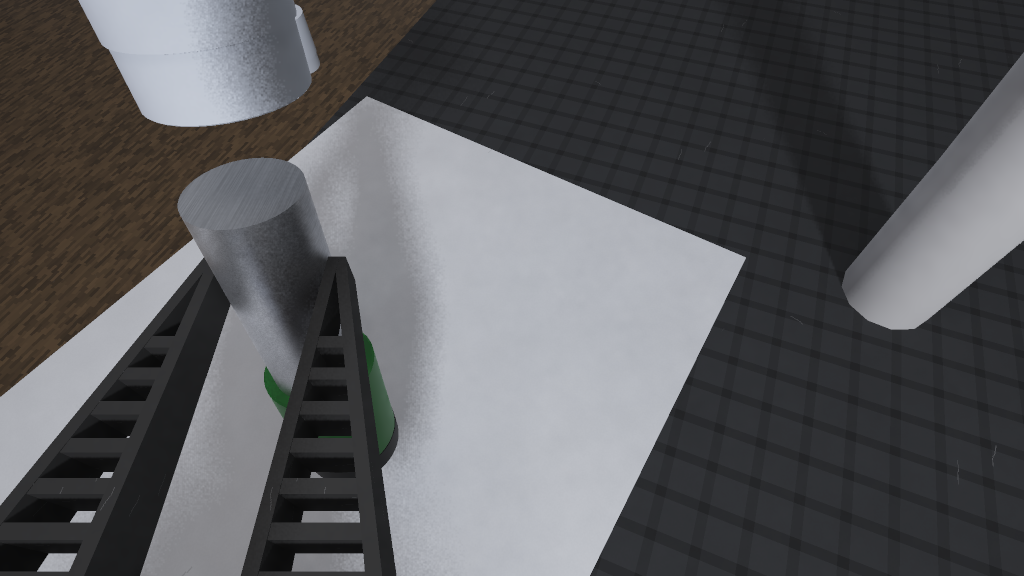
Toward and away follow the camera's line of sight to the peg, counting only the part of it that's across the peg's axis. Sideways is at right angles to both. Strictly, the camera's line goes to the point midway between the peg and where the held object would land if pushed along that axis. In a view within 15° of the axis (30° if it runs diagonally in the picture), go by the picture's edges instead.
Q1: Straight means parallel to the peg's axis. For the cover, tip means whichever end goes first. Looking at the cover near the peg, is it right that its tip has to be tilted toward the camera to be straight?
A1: No
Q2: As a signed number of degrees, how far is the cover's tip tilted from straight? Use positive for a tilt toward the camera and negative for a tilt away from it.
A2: +4°
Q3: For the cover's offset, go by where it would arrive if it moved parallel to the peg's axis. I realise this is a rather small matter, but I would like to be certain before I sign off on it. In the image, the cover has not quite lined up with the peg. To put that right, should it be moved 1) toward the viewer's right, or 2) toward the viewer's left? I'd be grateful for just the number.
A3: 2
